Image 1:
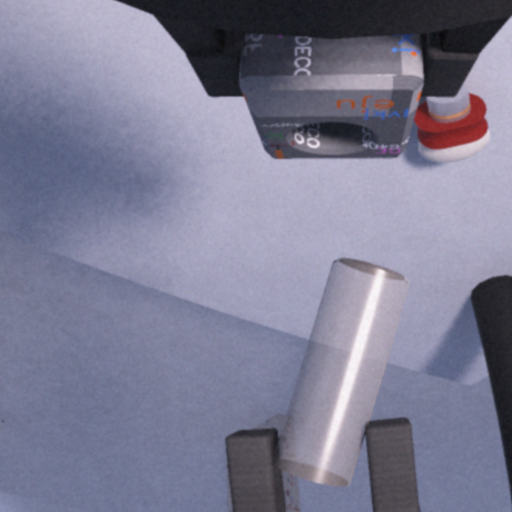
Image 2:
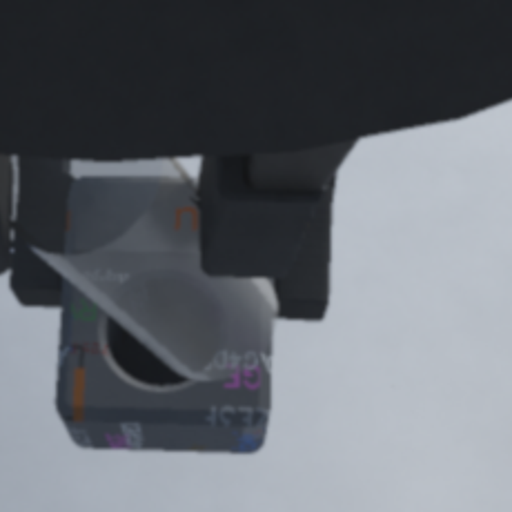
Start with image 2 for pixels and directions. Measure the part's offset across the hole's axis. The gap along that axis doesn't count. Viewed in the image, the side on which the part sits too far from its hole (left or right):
Right
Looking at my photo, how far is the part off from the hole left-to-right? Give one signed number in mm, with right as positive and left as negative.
+8.5 mm
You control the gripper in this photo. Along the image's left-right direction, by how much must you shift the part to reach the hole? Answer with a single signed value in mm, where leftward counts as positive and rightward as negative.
+8.5 mm
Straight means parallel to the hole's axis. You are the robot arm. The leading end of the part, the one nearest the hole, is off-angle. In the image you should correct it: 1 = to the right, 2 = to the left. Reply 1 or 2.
2
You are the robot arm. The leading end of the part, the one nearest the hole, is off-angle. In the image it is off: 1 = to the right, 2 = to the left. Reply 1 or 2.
1
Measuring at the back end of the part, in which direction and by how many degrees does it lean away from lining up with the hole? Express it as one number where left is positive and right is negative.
+17°
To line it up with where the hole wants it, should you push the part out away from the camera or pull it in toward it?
Push out
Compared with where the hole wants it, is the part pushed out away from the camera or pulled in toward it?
Pulled in
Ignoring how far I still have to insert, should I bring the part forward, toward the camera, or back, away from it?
I should bring it back.
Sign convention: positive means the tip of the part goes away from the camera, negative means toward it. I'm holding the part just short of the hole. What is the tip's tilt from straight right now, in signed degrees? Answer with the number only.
-2
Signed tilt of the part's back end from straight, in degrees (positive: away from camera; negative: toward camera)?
+2°
